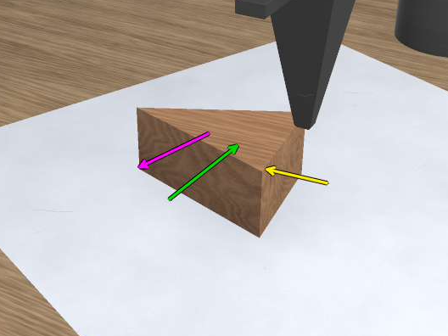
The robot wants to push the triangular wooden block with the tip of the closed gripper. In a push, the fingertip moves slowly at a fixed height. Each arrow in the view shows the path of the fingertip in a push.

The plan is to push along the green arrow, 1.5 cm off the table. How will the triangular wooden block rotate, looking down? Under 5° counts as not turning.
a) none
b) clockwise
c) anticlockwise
b
